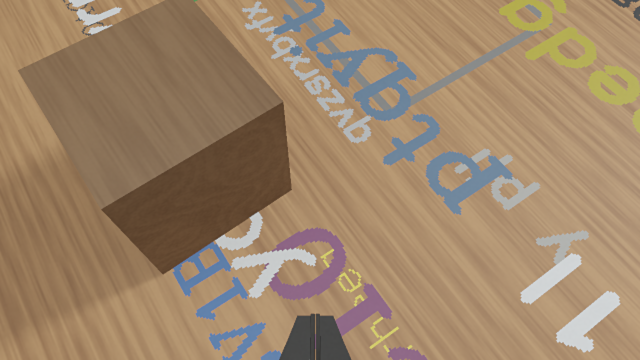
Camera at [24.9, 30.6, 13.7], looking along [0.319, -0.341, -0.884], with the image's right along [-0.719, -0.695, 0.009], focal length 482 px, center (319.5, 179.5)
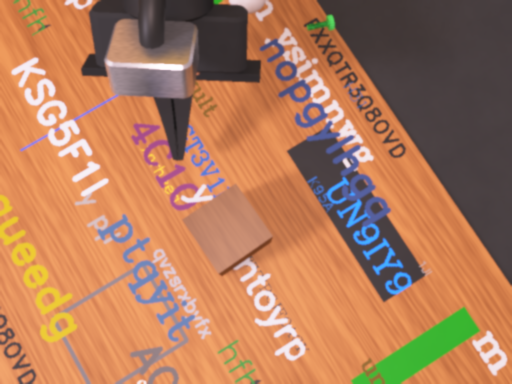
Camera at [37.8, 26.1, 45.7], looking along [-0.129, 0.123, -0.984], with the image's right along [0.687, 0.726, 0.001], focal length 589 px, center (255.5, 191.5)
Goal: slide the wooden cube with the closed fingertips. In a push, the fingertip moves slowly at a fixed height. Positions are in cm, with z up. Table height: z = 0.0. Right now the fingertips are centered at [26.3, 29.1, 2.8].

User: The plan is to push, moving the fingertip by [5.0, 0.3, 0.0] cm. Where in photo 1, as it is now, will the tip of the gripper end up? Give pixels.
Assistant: [165, 196]

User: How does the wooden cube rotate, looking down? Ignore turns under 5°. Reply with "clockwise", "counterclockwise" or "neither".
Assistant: clockwise

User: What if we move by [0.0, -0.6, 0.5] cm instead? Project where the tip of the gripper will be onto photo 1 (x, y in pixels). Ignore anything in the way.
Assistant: [335, 306]

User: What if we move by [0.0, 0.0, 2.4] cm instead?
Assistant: [313, 304]

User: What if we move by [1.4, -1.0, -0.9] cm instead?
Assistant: [300, 269]
